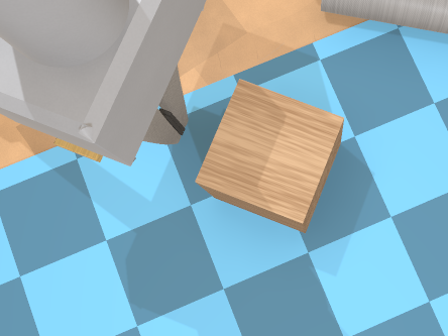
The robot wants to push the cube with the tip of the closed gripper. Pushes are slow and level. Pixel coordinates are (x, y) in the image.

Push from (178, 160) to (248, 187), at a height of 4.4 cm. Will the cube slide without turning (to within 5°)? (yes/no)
no
